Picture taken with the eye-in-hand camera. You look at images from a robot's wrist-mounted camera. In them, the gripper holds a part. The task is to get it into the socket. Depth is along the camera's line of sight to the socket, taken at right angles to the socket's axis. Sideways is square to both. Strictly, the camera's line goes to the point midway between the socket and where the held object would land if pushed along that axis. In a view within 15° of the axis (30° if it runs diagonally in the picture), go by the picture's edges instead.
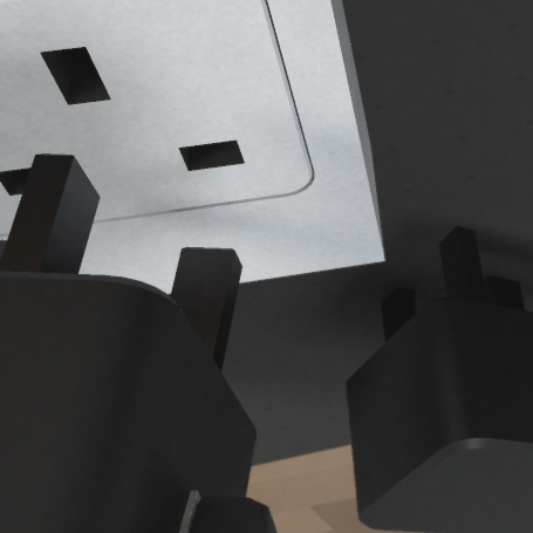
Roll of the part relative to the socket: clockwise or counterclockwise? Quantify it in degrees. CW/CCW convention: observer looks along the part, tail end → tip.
0°

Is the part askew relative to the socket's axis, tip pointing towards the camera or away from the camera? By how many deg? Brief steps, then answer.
If it were straight, the part would be seen about 54° from end-on
It's seen about 62° from end-on
Its tail end leans 62 - 54 = 8° away from the camera, so its tip points towards the camera
Final answer: 8° towards

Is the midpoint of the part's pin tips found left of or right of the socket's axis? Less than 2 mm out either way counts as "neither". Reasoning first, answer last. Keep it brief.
Tip at [94, 209], socket at [98, 119]
Gap along the axis ≈ 13.3 mm
Pushed straight in, it lands at [98, 119]
Its miss has a component of 0.6 px right
Scale that way ≈ 9.15 px/mm
Offset = 0.6 / 9.15 = 0.1 mm
Final answer: neither

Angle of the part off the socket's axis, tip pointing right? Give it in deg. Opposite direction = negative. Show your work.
Tip at [94, 209]
30 mm back along its center line: [19, 470]
If it were straight, that would be at [80, 457]
The difference has a component of 62.1 px left
At about 11.29 px/mm, that's 62.1 / 11.29 = 5.5 mm
Its tail end leans asin(5.5 / 30) = 11° that way, so its tip points right
Final answer: 11

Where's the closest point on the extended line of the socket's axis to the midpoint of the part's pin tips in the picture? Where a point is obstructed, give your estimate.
[93, 209]
